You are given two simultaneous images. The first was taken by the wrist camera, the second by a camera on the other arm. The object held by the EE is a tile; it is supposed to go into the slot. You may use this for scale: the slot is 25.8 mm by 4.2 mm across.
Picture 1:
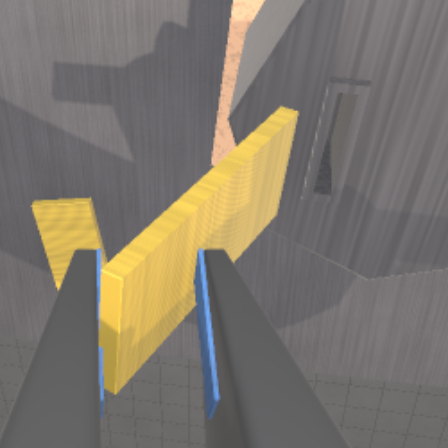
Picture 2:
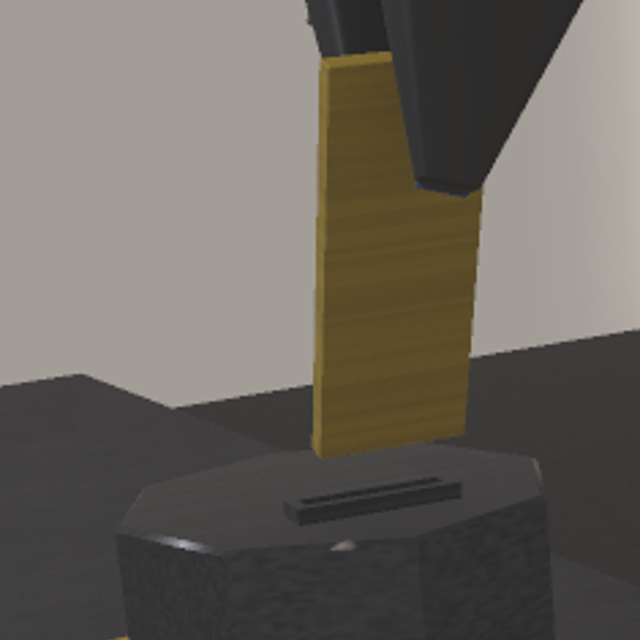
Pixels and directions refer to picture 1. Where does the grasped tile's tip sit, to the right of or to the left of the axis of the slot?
Left
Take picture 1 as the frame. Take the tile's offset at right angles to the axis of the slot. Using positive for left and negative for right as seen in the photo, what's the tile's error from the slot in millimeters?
+11.5 mm
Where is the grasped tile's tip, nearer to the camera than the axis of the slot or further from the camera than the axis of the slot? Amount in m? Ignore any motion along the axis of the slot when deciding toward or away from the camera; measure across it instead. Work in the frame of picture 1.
Nearer, 0.0024 m
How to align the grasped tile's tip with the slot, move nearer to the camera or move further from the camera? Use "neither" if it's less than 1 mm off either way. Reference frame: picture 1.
Further
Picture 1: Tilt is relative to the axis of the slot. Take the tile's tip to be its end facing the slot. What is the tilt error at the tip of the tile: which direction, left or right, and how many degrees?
Right, 21°
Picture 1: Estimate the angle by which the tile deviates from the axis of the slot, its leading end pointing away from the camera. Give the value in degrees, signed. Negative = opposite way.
+4
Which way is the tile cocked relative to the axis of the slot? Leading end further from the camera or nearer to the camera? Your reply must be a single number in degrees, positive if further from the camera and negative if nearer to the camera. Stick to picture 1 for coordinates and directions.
+4
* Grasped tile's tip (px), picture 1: (279, 162)
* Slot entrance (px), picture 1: (334, 146)
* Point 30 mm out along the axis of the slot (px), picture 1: (336, 223)
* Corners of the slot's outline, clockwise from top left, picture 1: (337, 92), (358, 94), (331, 195), (313, 193)
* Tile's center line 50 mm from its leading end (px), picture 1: (160, 283)
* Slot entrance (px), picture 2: (372, 490)
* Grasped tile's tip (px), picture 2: (388, 441)
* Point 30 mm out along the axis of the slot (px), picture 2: (357, 318)
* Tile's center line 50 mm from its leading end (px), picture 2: (402, 158)
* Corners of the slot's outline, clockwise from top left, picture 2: (297, 500), (436, 477), (445, 481), (305, 505)
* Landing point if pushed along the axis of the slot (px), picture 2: (394, 504)
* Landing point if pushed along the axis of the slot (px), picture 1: (281, 138)
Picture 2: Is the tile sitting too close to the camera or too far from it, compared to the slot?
Too close
